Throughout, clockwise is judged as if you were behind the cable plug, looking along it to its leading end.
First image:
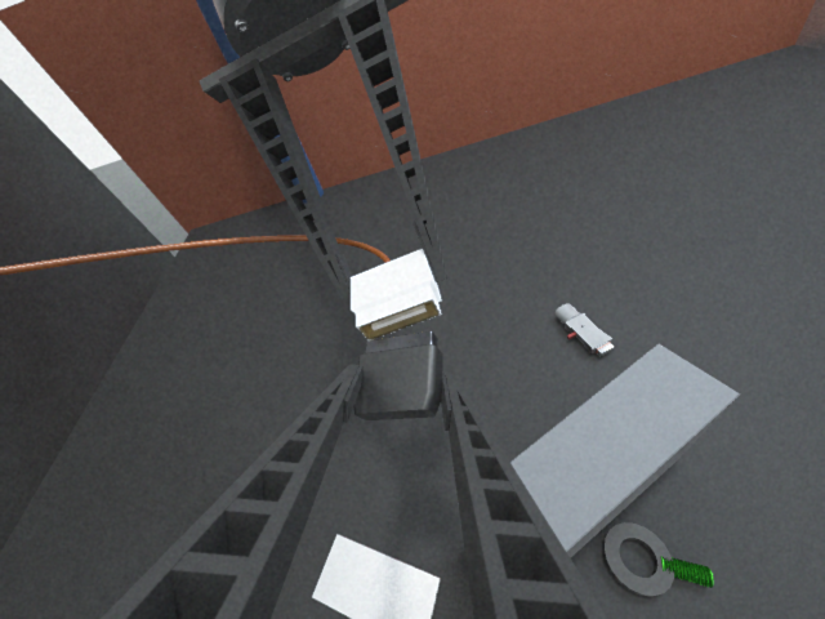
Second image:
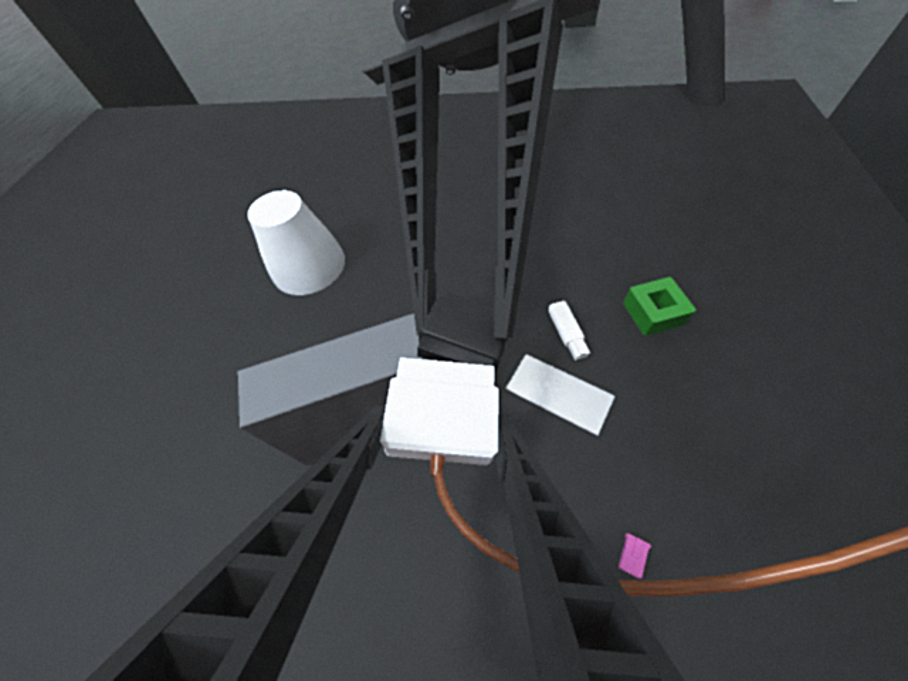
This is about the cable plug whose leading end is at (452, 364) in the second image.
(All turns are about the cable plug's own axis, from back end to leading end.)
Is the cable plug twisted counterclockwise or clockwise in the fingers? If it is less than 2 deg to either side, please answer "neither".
Counterclockwise
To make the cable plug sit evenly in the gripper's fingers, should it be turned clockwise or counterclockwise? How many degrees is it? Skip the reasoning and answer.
Clockwise, 28 deg
